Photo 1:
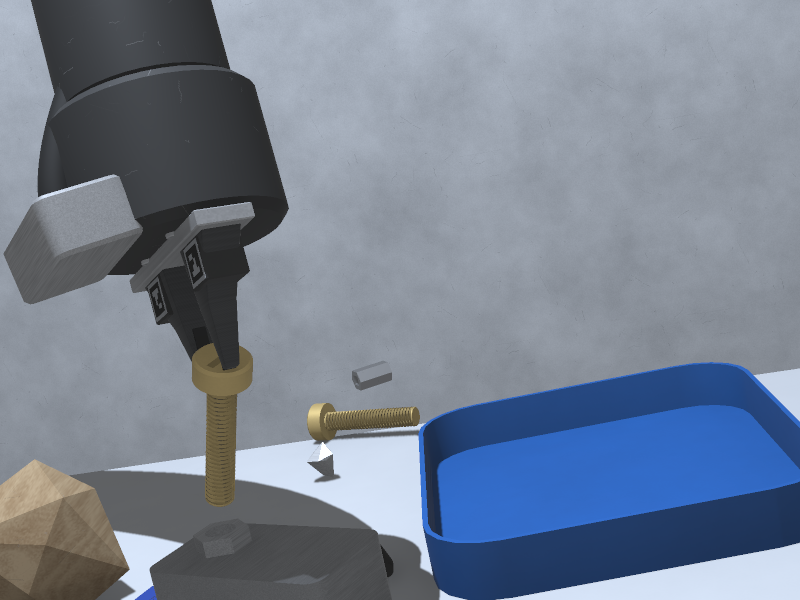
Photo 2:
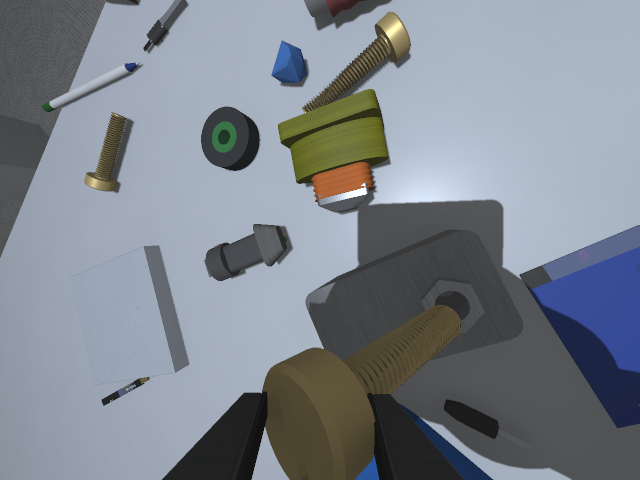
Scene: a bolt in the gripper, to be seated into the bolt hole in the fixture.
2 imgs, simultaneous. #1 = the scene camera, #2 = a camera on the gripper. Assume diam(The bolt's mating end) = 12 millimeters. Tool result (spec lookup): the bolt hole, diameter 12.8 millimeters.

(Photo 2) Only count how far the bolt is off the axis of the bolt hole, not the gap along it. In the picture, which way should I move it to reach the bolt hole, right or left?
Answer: right
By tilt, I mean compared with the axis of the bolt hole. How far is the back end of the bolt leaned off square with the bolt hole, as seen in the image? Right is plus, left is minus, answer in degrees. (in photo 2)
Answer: -25°
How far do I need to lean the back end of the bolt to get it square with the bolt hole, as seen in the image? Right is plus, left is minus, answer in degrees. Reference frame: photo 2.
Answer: 25°
